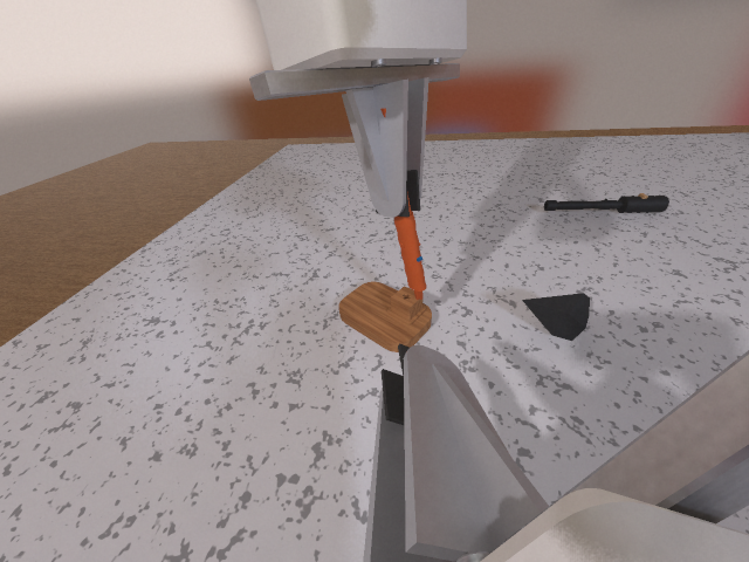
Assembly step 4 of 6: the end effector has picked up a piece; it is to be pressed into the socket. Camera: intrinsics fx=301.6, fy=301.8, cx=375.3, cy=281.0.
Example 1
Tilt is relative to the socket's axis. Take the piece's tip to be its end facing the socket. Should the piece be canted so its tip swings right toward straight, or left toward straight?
Left
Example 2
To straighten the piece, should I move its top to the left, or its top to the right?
Top to the right
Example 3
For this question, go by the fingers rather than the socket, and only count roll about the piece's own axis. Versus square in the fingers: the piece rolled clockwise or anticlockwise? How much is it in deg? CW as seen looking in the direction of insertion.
Can't tell exactly from this view: somewhere between 29 degrees clockwise and 24 degrees anticlockwise. A closer look or another angle would help.
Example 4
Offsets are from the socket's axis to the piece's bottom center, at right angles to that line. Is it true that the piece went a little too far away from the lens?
No
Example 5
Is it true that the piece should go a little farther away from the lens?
Yes
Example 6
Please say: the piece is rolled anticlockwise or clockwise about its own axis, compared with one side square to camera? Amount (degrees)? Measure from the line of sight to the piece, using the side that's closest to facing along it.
Hard to tell from this view: somewhere between 1 degree anticlockwise and 55 degrees anticlockwise. I'd look again from closer, or from another side.
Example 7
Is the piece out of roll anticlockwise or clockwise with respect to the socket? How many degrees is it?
Can't tell exactly from this view: somewhere between 53 degrees clockwise and 1 degree anticlockwise. I'd look again from closer, or from another side.
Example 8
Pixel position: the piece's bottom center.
x=419, y=297
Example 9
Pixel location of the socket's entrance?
x=406, y=296
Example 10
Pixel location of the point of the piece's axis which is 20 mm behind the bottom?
x=414, y=270
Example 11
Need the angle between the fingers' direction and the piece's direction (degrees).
9
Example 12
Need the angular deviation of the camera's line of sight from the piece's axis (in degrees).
49
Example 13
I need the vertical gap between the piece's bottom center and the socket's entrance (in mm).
2.3
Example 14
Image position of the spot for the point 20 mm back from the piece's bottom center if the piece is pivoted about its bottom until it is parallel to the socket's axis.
x=420, y=269
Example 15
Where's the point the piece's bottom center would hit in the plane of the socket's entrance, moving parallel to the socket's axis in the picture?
x=419, y=300
